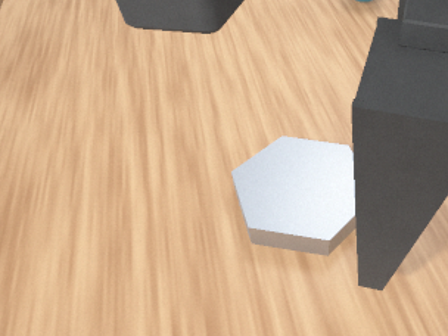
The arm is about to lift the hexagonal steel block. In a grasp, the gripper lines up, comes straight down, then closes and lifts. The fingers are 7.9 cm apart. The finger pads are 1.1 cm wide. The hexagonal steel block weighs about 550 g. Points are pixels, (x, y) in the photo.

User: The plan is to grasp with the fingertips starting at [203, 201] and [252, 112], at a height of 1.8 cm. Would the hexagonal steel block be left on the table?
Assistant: Yes
